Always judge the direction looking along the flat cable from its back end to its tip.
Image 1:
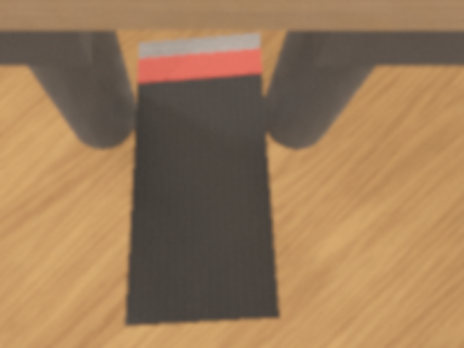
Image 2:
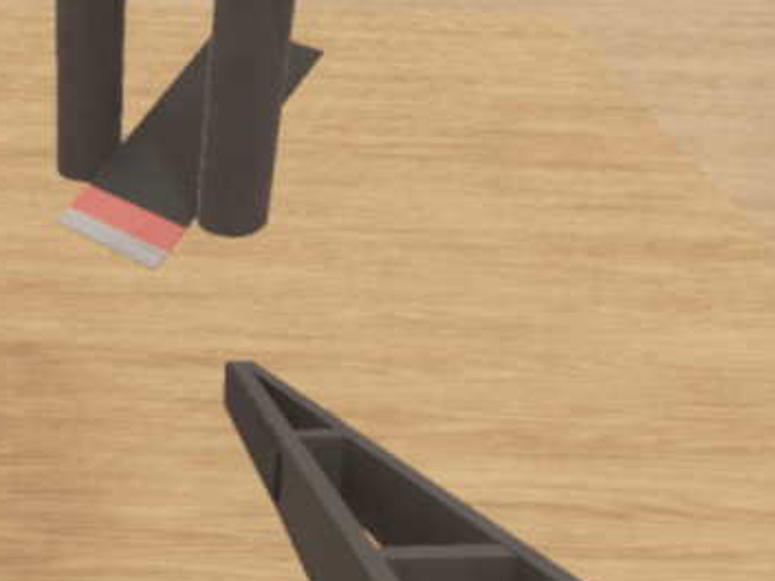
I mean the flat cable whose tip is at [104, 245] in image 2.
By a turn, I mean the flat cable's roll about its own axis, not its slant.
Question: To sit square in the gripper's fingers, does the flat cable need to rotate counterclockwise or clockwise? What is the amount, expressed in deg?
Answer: 7° clockwise
